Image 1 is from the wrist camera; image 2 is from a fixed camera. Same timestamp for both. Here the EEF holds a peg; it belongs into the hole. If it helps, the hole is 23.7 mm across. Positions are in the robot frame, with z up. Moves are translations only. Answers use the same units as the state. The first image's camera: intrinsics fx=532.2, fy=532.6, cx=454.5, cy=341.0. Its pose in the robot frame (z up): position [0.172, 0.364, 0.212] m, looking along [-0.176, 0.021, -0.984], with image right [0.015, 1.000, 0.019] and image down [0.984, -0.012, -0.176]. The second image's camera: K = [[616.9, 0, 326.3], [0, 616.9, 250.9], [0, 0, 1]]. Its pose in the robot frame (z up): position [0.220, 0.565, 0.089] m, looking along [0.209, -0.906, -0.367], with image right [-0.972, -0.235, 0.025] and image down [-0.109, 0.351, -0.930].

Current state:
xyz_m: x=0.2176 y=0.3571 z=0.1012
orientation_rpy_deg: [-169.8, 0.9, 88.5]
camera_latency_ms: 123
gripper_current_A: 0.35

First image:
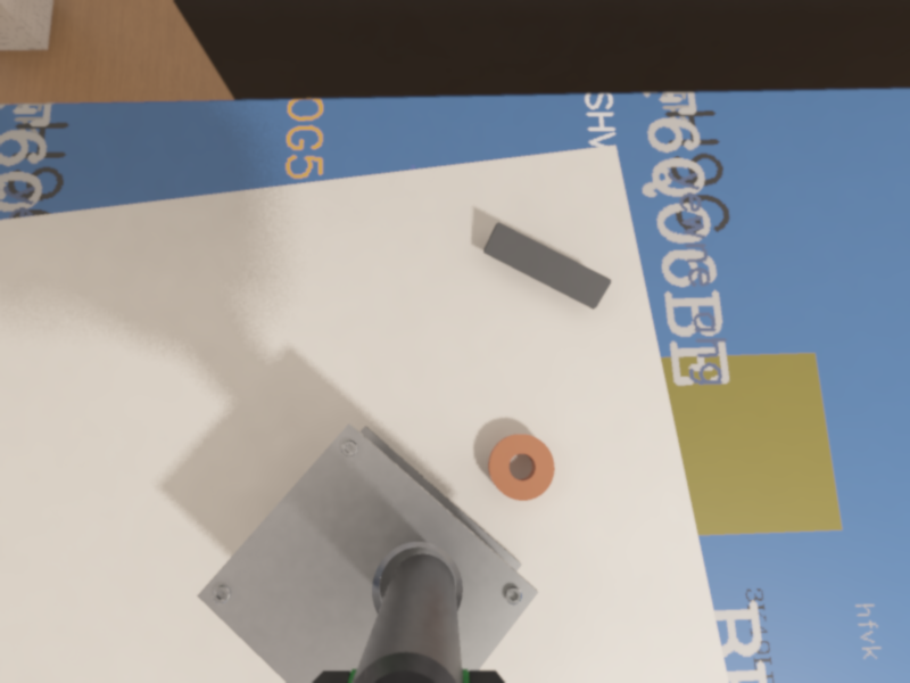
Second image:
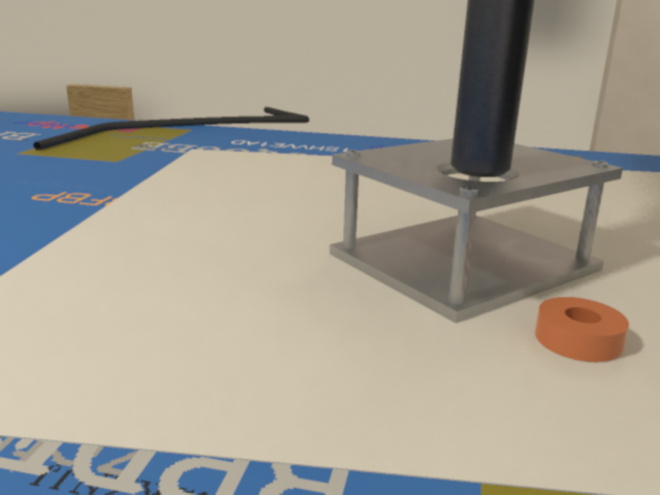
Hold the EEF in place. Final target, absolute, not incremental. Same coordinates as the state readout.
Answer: x=0.2176 y=0.3571 z=0.1012
